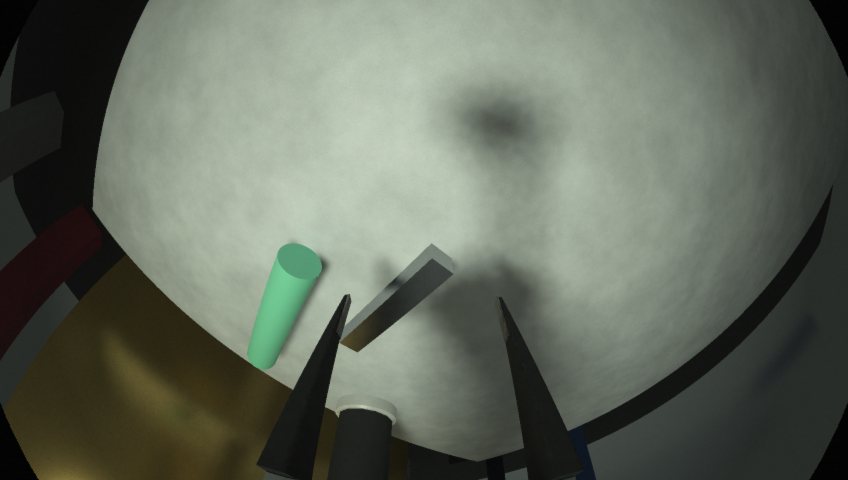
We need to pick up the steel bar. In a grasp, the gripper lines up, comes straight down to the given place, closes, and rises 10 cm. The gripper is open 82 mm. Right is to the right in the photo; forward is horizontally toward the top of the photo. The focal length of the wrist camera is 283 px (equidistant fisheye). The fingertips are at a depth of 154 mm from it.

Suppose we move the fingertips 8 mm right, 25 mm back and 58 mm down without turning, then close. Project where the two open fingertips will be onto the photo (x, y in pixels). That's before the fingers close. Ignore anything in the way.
[381, 271] and [486, 272]

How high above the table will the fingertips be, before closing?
10 mm

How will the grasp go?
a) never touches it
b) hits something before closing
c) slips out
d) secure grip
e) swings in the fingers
e
